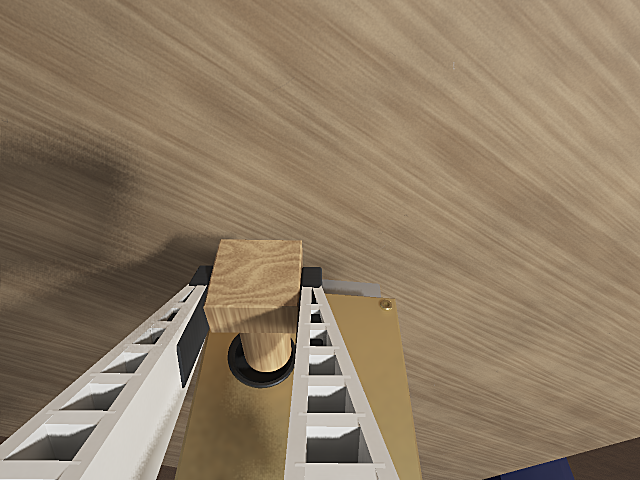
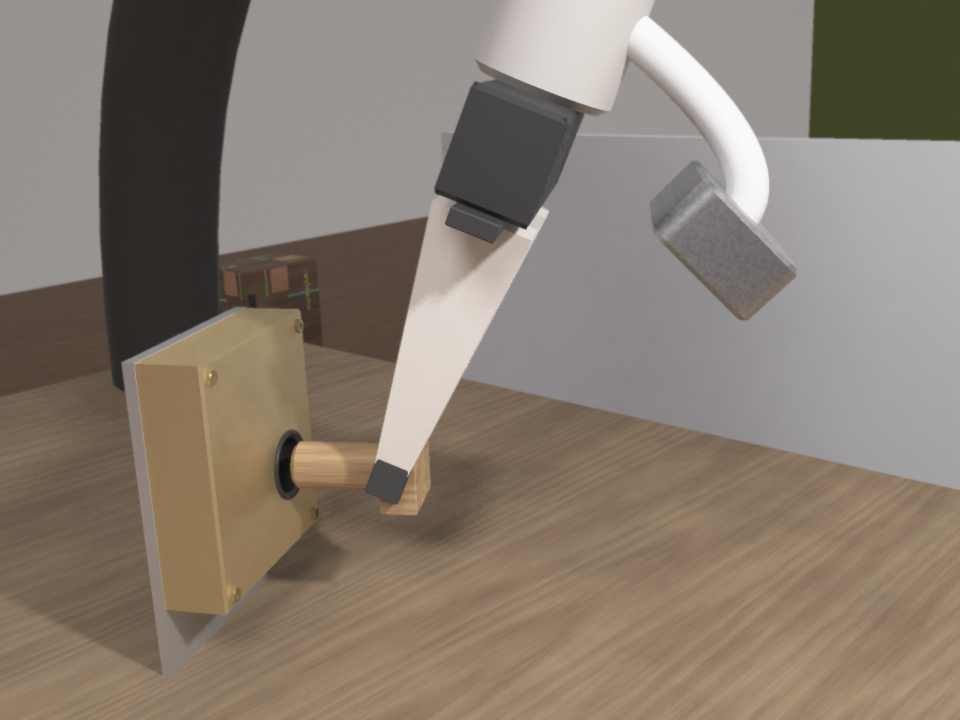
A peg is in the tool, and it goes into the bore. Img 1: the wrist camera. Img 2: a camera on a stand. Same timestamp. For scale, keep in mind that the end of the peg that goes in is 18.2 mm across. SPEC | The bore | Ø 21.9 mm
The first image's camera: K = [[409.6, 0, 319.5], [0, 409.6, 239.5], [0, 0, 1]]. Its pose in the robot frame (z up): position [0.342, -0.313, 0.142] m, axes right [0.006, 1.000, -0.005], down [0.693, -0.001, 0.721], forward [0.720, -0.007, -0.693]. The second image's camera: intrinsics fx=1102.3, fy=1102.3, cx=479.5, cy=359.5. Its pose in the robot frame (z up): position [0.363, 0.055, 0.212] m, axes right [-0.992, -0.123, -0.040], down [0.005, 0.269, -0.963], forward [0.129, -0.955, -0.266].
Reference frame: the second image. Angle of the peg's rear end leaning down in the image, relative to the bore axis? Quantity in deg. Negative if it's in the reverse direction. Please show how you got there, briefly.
Tip at (296, 464)
30 mm back along its center line: (371, 466)
If it were straight, that would be at (369, 468)
The difference has a component of 2.4 px up in the image
At about 2.62 px/mm, that's 2.4 / 2.62 = 0.9 mm
Its rear end leans asin(0.9 / 30) = 2° that way, so its tip points down in the image
Final answer: -2
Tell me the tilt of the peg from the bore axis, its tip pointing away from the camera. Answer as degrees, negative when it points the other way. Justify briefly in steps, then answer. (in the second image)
If it were straight, the peg would be seen about 66° from end-on
It's seen about 72° from end-on
Its rear end leans 72 - 66 = 6° away from the camera, so its tip points toward the camera
Final answer: -6
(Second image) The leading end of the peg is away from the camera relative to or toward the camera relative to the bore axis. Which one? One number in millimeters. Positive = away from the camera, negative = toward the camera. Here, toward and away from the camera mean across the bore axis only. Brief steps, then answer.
The second image: tip at (296, 464), bore at (292, 464)
The first image: tip at (268, 352), bore at (262, 353)
Let g be the gap along the axis, d the offset away from the second image's camera, and s the offset downward in the second image
s ≈ -0.1 mm
In the second image it looks 1.7 mm out along the axis: 0.91 g + 0.4 d = 1.7
In the first image it looks 2.2 mm across the axis (right is positive): -0.9 d + 0.43 s = 2.2
Solving: g = 3.0 mm, d = -2.5 mm
Final answer: -2.5
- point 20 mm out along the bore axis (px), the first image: (263, 326)
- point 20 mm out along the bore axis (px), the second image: (340, 467)
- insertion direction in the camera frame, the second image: [-0.97, -0.03, 0.25]
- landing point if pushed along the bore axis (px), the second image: (289, 464)
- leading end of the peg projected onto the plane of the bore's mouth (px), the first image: (268, 356)
